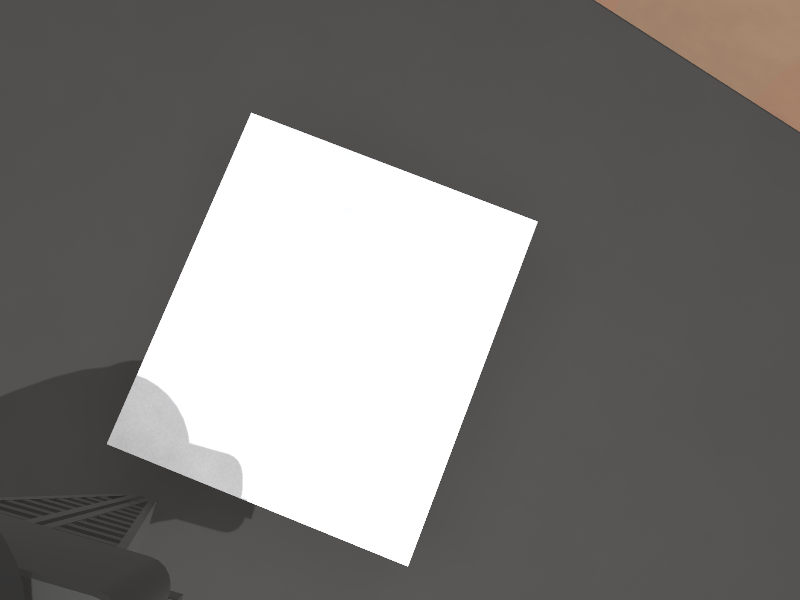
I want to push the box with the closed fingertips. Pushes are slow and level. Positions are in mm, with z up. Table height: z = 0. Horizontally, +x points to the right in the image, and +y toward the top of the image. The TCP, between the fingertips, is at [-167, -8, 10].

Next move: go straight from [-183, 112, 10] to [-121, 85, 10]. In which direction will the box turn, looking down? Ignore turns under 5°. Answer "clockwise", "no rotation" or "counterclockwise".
no rotation
